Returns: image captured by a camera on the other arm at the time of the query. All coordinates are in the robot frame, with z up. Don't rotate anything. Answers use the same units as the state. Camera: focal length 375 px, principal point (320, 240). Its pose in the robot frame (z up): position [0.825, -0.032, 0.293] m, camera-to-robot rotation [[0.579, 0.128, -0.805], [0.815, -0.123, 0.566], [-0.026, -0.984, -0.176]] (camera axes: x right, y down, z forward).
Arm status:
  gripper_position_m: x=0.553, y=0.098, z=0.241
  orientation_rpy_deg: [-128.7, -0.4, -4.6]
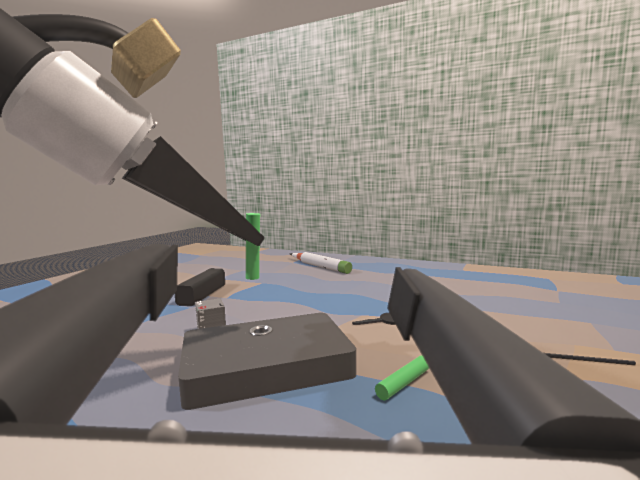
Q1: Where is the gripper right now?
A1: x=0.553, y=0.098, z=0.241
